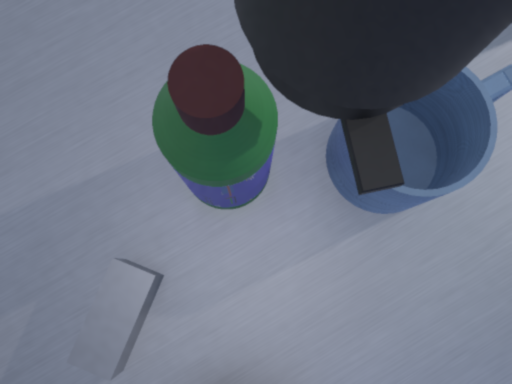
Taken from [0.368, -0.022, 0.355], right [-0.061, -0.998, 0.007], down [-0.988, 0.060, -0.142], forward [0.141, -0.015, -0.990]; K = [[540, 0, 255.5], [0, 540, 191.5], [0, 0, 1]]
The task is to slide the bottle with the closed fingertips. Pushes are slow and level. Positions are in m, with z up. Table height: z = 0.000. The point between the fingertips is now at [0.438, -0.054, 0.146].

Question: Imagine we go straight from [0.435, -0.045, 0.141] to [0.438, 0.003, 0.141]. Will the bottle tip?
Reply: Yes
